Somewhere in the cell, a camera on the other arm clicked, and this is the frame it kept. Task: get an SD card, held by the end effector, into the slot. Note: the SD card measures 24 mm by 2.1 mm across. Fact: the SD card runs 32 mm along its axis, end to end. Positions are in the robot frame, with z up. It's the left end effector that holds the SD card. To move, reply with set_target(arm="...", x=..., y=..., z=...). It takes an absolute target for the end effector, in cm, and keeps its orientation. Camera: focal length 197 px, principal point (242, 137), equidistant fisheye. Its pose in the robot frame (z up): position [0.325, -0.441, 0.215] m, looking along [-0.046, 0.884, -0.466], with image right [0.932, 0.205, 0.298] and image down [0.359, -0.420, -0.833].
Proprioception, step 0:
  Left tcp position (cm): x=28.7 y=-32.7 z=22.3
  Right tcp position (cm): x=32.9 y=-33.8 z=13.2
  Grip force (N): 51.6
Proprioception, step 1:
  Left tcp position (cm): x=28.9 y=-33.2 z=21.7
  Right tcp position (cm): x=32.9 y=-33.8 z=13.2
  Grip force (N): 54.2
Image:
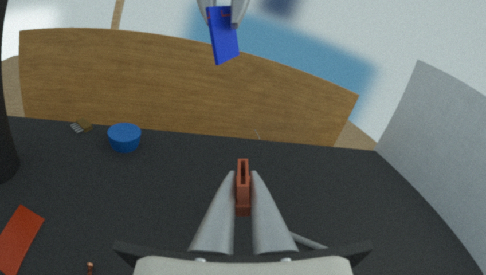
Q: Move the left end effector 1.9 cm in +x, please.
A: set_target(arm="left", x=30.8, y=-33.2, z=21.7)
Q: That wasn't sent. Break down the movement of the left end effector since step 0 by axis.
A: x=0.2 y=-0.5 z=-0.6
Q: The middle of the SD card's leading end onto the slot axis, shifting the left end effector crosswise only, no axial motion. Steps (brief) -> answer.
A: Now at x=28.9 y=-33.2 z=21.7
Move by x=1.2 y=-1.8 z=0.4
x: 28.9 + 1.2 = 30.1
y: -33.2 - 1.8 = -35.0
z: 21.7 + 0.4 = 22.1
Answer: set_target(arm="left", x=30.1, y=-35.0, z=22.1)
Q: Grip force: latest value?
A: 54.2 N
